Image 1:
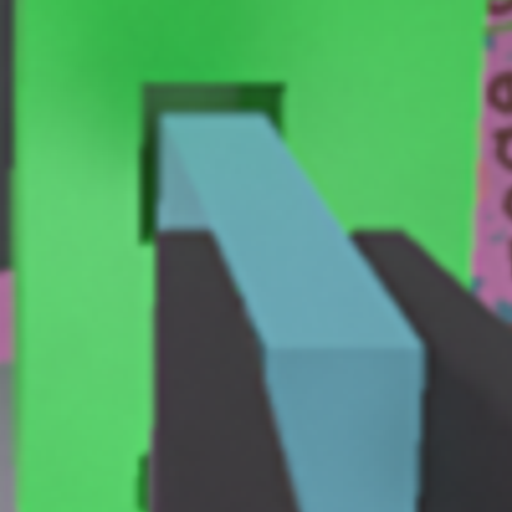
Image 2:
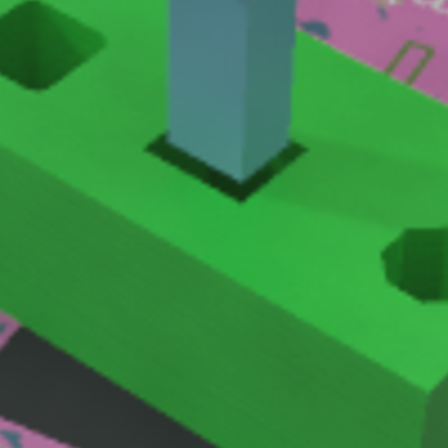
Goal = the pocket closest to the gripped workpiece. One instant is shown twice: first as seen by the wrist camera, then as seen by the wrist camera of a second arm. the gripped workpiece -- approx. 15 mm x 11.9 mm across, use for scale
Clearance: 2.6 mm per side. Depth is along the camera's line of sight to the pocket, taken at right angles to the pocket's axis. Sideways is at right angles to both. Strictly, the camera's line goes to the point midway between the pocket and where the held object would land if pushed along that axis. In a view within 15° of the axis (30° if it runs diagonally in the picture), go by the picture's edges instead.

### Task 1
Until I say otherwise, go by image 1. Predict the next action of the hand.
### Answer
It's lined up and straight, so guide it straight in.

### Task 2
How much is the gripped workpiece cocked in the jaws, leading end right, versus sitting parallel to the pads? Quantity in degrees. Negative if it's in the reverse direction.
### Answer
0
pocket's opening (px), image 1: (211, 165)
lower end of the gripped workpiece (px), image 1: (210, 175)
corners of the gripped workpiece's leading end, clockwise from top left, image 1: (161, 114), (263, 114), (259, 236), (159, 236)
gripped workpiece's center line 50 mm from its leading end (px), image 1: (297, 351)
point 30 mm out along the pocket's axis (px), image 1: (256, 256)
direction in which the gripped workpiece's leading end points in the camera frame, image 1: [0.00, -0.16, 0.99]
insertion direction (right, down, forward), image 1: [0.00, -0.17, 0.99]
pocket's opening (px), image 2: (225, 148)
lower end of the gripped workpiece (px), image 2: (228, 143)
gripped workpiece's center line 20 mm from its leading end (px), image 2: (231, 41)
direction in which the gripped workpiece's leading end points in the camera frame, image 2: [-0.01, 0.67, 0.75]
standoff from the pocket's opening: 2 mm
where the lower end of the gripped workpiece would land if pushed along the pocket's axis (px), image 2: (228, 151)
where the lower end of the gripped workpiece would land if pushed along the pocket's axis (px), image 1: (208, 171)
